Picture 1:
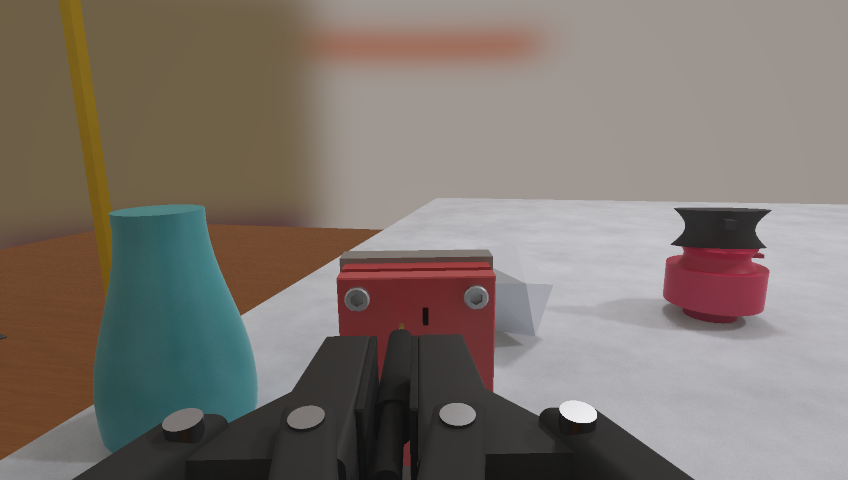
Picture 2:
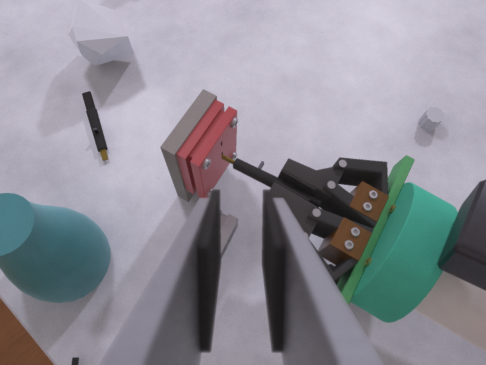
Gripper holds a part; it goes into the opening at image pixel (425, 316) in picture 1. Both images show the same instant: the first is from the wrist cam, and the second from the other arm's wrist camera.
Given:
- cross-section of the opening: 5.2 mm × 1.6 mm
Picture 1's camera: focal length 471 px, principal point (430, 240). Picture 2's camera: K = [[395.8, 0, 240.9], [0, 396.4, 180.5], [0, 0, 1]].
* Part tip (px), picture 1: (401, 331)
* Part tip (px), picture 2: (221, 156)
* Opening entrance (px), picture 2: (221, 143)
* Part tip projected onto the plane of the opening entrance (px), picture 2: (216, 153)

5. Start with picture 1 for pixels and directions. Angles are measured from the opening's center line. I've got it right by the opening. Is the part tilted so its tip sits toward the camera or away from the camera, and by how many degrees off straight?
Tip away from the camera, 4°
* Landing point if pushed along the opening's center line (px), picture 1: (402, 325)

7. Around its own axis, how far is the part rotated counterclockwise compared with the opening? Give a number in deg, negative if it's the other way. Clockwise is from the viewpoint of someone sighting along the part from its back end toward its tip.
0
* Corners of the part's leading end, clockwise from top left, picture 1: (399, 323), (403, 323), (403, 339), (400, 339)
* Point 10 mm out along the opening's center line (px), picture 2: (235, 151)
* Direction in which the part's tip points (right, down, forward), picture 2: [-0.87, -0.44, 0.24]

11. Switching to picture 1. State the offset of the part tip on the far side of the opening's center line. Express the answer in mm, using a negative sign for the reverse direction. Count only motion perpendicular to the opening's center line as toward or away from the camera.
2.8

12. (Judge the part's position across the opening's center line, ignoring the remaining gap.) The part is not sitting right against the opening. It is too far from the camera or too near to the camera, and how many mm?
Too far from the camera, by 2.8 mm.
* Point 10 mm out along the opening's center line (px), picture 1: (426, 330)

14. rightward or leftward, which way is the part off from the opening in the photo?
leftward

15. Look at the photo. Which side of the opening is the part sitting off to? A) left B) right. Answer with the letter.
A
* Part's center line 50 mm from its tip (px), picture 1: (392, 432)

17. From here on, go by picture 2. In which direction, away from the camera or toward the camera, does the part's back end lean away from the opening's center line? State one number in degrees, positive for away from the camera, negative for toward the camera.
-4

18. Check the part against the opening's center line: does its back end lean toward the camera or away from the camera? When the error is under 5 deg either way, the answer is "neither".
neither
